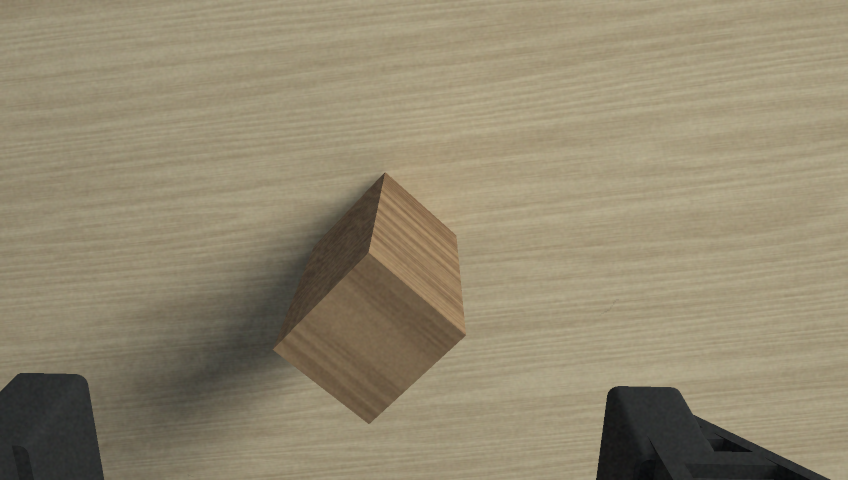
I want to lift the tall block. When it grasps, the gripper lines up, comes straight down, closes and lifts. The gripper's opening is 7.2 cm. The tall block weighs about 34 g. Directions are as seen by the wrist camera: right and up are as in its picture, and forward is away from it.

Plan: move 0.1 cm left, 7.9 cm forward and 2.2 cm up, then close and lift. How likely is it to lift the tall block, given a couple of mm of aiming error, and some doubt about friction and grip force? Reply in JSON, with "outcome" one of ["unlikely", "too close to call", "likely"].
{"outcome": "likely"}

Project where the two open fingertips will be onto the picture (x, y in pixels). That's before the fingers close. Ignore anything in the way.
(235, 263) and (521, 269)

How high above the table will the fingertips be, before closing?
3.5 cm
